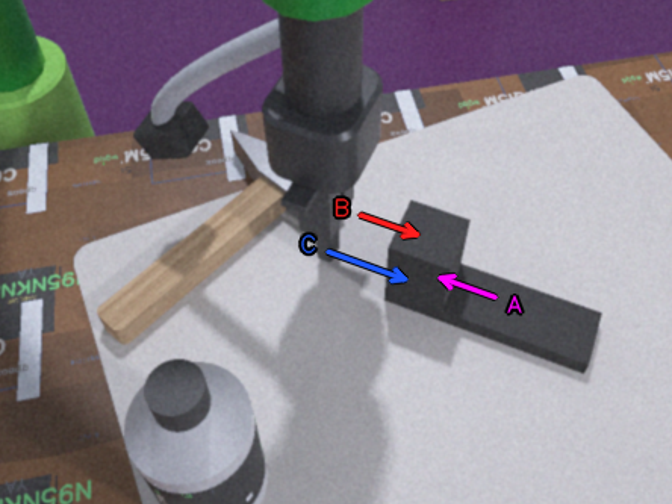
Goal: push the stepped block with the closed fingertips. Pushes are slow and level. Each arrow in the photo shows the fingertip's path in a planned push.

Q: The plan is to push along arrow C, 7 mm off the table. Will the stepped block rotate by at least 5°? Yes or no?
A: No

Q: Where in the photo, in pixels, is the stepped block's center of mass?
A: [458, 280]

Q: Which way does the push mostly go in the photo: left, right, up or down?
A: right

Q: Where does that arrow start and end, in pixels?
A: From [328, 251] to [404, 279]
